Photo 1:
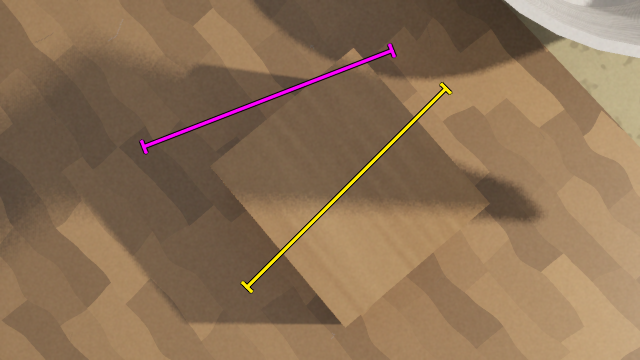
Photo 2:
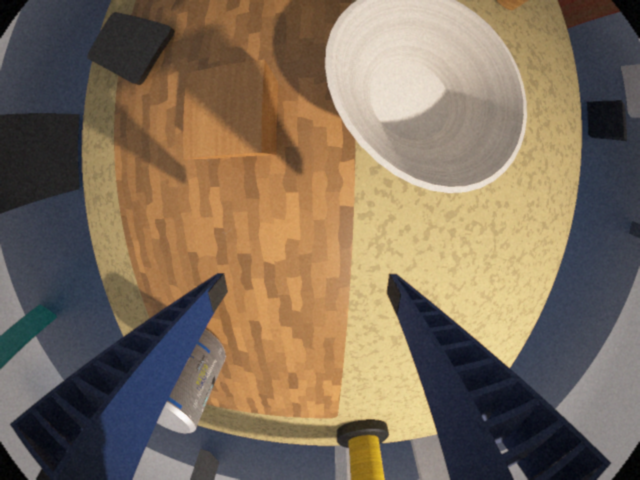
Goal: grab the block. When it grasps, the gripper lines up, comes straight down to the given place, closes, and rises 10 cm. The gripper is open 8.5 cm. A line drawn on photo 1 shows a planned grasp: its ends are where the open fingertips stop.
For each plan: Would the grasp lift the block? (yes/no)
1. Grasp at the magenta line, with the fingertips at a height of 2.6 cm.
no
